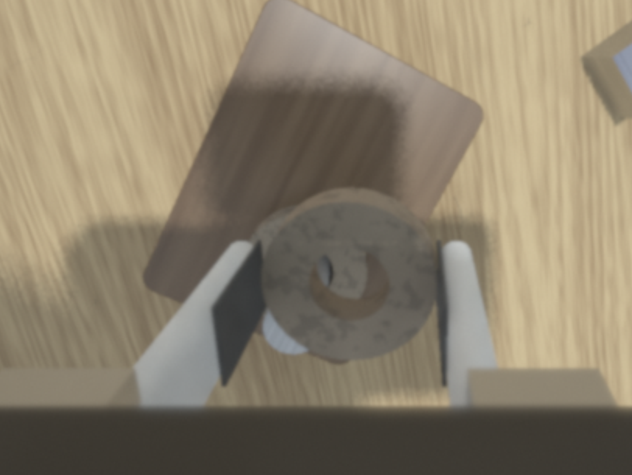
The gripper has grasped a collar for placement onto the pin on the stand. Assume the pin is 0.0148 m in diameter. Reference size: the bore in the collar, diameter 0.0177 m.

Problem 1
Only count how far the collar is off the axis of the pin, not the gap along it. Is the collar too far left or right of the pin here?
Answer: right

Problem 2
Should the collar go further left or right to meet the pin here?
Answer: left

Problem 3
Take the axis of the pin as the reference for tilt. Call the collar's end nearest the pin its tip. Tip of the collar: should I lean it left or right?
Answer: Left.

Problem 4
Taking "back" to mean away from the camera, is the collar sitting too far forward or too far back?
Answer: too far forward

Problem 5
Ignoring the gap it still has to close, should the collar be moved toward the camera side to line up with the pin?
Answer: No

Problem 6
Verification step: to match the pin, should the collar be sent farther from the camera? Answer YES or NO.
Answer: YES

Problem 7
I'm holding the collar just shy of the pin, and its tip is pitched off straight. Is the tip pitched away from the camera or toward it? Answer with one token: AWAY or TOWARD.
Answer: TOWARD

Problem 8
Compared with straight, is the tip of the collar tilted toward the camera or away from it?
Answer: The tip is tilted 4° toward the camera.
